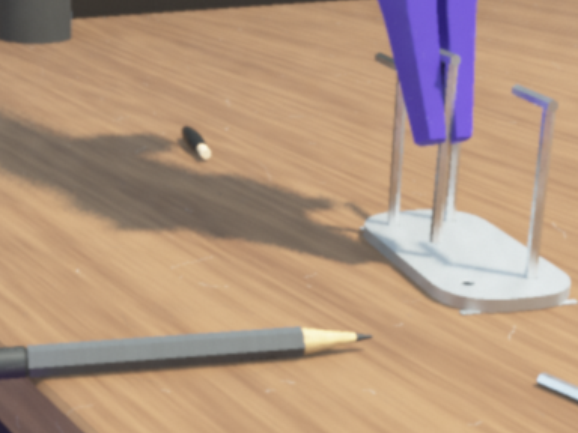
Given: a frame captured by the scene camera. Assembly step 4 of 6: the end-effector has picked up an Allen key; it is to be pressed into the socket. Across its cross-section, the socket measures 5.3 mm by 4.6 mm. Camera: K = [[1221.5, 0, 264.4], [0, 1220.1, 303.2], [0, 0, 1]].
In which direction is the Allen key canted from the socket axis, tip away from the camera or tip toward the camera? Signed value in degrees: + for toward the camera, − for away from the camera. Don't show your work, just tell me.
0
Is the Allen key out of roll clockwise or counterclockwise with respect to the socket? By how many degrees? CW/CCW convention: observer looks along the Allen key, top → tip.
Hard to tell from this view: probably between 44° clockwise and 14° counterclockwise. I'd look again from closer, or from another side.
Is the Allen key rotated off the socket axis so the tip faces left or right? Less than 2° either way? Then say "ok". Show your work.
Tip at (435, 242)
50 mm back along its center line: (447, 112)
If it were straight, that would be at (445, 112)
The difference has a component of 1.6 px right
At about 2.78 px/mm, that's 1.6 / 2.78 = 0.6 mm
Its top leans asin(0.6 / 50) = 1° that way, so its tip points left
Answer: ok
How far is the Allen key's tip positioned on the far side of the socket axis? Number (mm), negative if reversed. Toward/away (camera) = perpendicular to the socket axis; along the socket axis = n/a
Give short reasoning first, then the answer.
Tip at (435, 242), socket at (467, 283)
Gap along the axis ≈ 5.7 mm
Pushed straight in, it lands at (434, 256)
Its miss has a component of 23.5 px away from the camera
Scale that way ≈ 0.92 px/mm
Offset = 23.5 / 0.92 = 25.5 mm
Answer: +25.5
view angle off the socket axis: 70°
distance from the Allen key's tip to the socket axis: 28.8 mm
